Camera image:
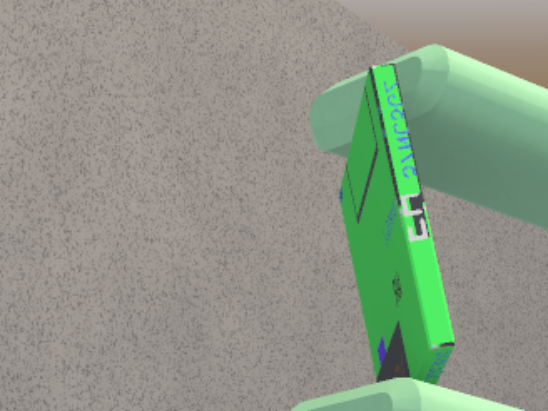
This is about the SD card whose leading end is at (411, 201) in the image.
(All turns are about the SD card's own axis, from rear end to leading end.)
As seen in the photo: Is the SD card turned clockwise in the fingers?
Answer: No
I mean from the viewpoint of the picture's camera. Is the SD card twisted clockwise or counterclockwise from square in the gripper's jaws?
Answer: Counterclockwise
